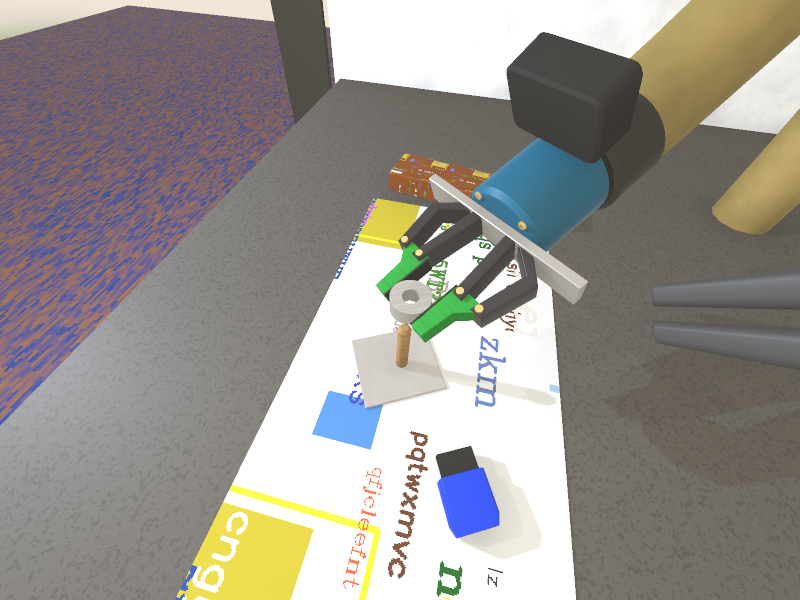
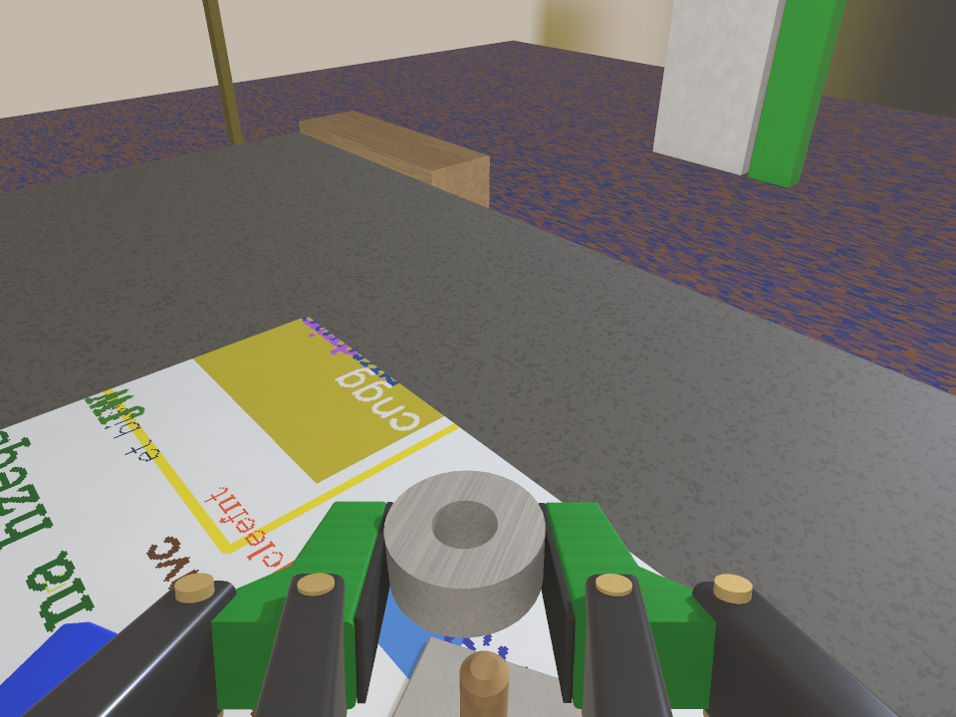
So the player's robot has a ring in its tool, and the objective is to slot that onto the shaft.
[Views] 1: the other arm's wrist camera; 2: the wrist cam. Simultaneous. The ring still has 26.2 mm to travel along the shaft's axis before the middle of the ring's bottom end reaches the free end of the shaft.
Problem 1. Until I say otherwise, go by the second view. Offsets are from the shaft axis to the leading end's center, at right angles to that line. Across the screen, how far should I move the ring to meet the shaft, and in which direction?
3 mm to the right
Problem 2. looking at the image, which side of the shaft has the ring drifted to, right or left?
left
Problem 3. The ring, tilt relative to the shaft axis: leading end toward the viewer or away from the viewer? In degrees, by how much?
Toward, 2°
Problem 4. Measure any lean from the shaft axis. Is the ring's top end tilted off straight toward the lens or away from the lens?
Away from the lens, 2 degrees.
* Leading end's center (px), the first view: [409, 307]
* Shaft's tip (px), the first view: [404, 327]
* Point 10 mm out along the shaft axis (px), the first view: [405, 319]
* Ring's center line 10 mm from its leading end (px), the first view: [410, 297]
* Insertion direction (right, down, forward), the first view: [-0.04, 0.64, 0.77]
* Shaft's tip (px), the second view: [484, 666]
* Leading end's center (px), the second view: [466, 572]
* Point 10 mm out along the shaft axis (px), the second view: [485, 633]
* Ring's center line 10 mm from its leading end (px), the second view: [464, 528]
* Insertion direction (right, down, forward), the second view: [0.00, 0.84, 0.55]
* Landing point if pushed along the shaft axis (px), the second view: [467, 667]
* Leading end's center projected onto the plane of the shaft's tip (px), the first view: [407, 331]
